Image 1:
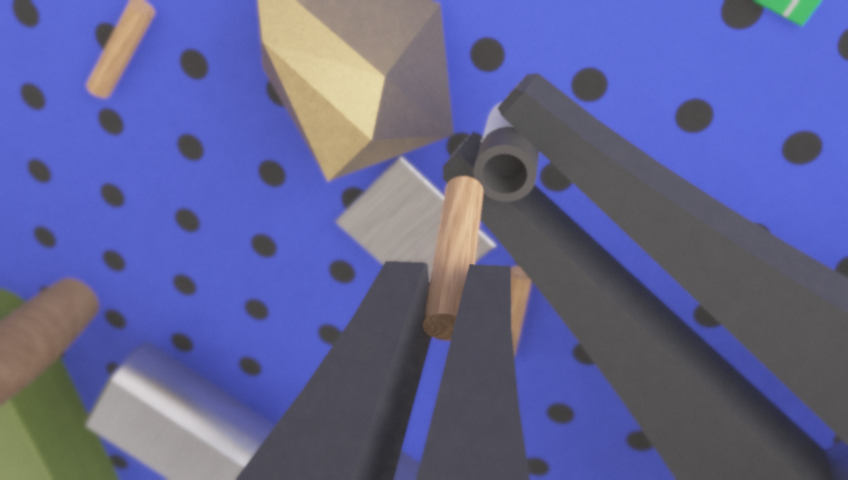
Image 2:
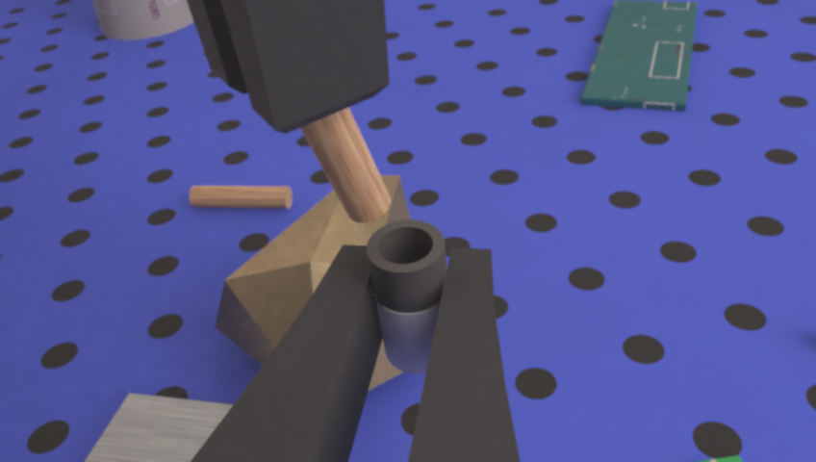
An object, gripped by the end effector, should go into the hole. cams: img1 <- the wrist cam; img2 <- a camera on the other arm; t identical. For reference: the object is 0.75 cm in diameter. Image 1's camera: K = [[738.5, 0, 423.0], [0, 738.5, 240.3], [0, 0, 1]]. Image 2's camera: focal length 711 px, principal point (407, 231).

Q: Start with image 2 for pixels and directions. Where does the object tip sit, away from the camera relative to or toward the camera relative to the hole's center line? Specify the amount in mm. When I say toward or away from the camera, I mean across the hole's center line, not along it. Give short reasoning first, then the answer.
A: Image 2: tip at (368, 205), hole at (405, 245)
Image 1: tip at (464, 190), hole at (504, 174)
Let g be the gap along the axis, d the offset away from image 2's camera, and s the offset to the right in image 2
s ≈ -4.9 mm
In image 2 it looks 7.2 mm out along the axis: 0.75 g + 0.67 d + 0.02 s = 7.2
In image 1 it looks -7.2 mm across the axis (right is positive): -0.96 d + 0.27 s = -7.2
Solving: g = 4.3 mm, d = 6.1 mm
So: away, 6.1 mm
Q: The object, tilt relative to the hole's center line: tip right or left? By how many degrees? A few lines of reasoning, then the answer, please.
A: Tip at (368, 205)
10 mm back along its center line: (347, 163)
If it were straight, that would be at (359, 154)
The difference has a component of 13.5 px left
At about 6.55 px/mm, that's 13.5 / 6.55 = 2.1 mm
Its back end leans asin(2.1 / 10) = 12° that way, so its tip points right
So: right, 12 degrees
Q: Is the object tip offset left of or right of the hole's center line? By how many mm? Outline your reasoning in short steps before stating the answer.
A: Tip at (368, 205), hole at (405, 245)
Gap along the axis ≈ 4.4 mm
Pushed straight in, it lands at (372, 225)
Its miss has a component of 29.9 px left
Scale that way ≈ 6.12 px/mm
Offset = 29.9 / 6.12 = 4.9 mm
So: left, 4.9 mm
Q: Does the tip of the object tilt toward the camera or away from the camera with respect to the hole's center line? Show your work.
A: Tip at (368, 205)
10 mm back along its center line: (347, 163)
If it were straight, that would be at (359, 154)
The difference has a component of 5.0 px toward the camera
At about 3.71 px/mm, that's 5.0 / 3.71 = 1.3 mm
Its back end leans asin(1.3 / 10) = 7° that way, so its tip points away from the camera
So: away
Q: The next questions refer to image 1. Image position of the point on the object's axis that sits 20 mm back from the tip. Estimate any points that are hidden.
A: (453, 265)
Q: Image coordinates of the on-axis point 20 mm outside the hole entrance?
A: (494, 224)
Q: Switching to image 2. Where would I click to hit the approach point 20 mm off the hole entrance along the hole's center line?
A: (391, 140)
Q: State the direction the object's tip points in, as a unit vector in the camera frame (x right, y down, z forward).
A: [0.28, 0.61, 0.74]
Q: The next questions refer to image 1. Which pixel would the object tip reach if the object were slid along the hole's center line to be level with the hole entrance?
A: (467, 180)
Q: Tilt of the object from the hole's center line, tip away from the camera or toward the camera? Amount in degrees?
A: toward, 13 degrees
